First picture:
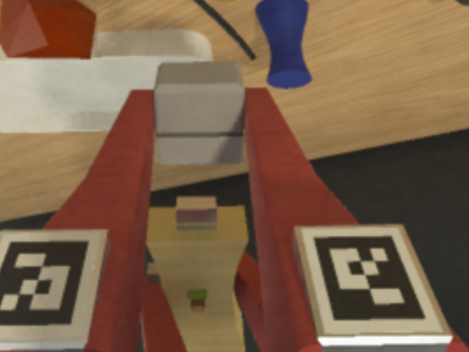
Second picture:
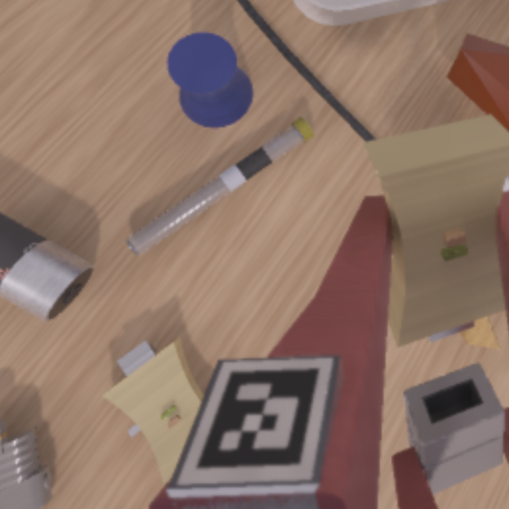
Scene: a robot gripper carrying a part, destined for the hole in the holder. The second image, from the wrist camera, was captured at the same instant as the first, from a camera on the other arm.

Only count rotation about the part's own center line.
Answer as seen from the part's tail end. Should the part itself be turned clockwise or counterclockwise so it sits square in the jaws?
Clockwise

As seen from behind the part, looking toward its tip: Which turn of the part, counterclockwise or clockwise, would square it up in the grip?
Clockwise

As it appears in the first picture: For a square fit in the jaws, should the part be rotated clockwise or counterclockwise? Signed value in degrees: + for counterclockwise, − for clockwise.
+20
